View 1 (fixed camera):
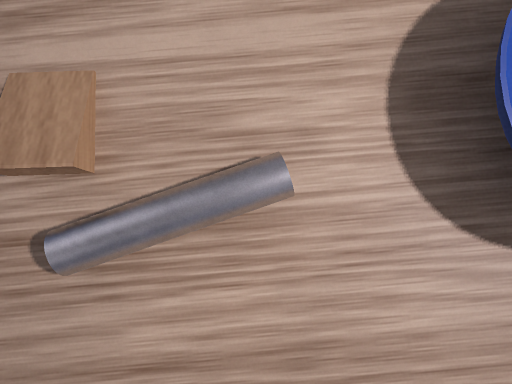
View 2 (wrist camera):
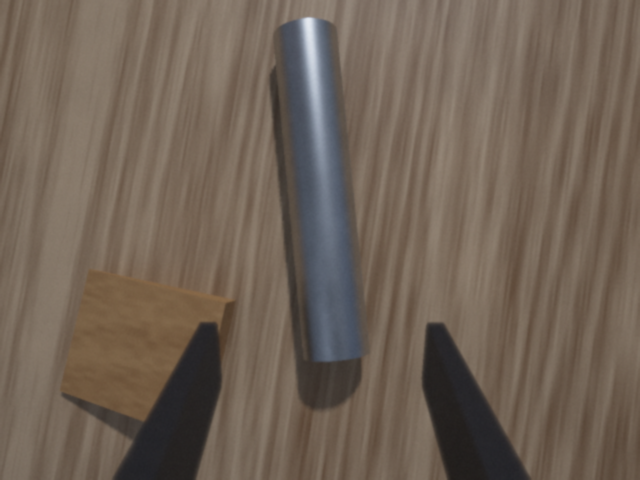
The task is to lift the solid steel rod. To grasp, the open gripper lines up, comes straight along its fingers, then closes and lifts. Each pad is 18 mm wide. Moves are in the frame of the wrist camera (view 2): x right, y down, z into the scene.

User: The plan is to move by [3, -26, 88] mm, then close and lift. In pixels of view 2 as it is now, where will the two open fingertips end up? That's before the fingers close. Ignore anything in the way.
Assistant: [270, 239] and [388, 240]

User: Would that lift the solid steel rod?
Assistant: No.

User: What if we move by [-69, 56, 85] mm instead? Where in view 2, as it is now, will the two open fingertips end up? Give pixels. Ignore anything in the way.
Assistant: [84, 449] and [204, 449]

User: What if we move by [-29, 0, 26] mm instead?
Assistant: [135, 332] and [302, 332]
